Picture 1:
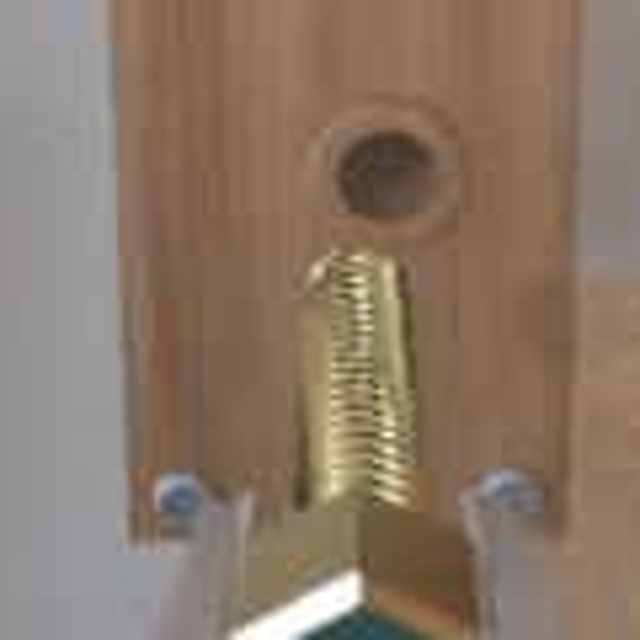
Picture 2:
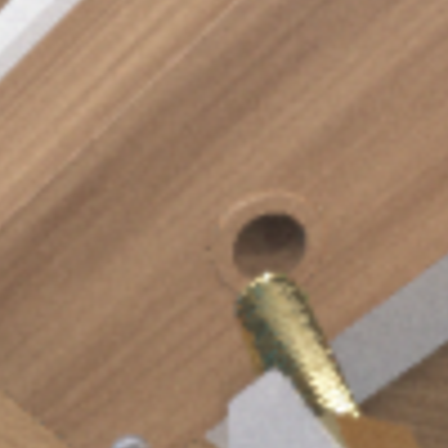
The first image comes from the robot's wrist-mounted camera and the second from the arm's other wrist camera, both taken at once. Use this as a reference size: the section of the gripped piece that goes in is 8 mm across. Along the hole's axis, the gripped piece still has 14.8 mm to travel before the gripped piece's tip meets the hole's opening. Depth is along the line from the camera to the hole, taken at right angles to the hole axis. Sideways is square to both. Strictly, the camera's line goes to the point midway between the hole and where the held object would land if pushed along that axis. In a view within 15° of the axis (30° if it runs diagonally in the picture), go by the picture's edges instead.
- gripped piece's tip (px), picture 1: (359, 288)
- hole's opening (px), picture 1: (387, 177)
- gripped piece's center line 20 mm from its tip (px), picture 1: (359, 469)
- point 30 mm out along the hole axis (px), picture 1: (399, 393)
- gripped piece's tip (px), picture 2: (270, 304)
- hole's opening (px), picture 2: (269, 248)
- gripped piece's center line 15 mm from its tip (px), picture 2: (299, 380)
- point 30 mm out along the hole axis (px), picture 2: (331, 386)
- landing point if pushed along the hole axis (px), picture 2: (245, 243)
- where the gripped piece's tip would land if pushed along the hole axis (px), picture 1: (358, 196)
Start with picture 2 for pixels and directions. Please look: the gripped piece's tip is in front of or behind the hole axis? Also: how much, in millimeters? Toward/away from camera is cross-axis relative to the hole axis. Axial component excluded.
2.0 mm in front
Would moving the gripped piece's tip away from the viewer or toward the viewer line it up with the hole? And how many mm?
2.0 mm away
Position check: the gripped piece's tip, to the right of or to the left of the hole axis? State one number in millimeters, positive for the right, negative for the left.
-2.4
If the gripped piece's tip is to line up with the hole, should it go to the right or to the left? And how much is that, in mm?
2.4 mm right
